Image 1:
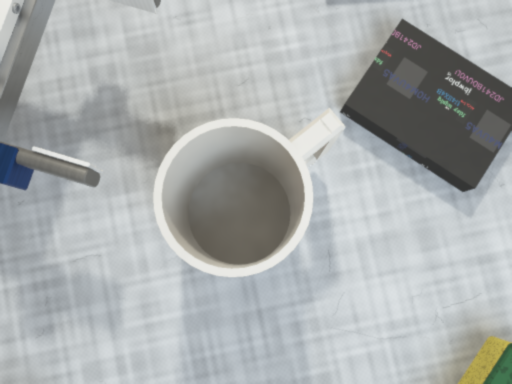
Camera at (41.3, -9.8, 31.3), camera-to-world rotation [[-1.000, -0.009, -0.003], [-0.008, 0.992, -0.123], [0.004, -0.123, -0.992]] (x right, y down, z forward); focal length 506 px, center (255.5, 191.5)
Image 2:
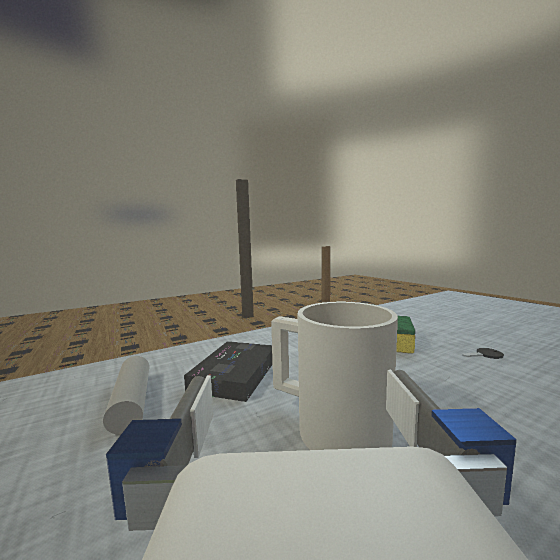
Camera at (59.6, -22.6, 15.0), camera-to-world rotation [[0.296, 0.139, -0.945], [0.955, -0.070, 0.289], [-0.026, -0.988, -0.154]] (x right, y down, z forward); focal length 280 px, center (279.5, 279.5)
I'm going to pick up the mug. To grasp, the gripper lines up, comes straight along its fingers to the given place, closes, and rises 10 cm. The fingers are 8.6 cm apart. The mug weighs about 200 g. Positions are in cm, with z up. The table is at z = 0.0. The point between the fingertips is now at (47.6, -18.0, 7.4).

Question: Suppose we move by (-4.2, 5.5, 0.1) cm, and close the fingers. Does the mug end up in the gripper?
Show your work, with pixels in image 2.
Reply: Open fingertips: (289, 346) and (413, 342)
Their height above the table: 7.4 cm
Way in: clear.
The fingers overlap it by 2.2 cm from their tips.
Width at the pads: 6.2 cm
Once gripped, the pads press on it about 20° from head-on.
Weight: about 200 g
Center of mass: (336, 378)
The pads can hold that.
Answer: Yes.

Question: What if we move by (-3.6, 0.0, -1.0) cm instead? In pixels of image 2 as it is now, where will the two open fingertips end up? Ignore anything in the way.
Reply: (209, 379) and (347, 375)

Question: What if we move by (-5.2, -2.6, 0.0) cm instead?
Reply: (164, 360) and (299, 356)

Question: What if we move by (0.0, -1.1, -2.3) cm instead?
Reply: (192, 442) and (366, 436)

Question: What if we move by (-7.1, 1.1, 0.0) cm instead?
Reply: (220, 341) and (336, 338)

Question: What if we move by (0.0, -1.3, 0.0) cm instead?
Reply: (183, 400) and (363, 394)

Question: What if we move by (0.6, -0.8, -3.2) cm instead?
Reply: (199, 465) and (377, 458)

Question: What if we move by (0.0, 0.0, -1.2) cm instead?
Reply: (213, 417) and (385, 411)
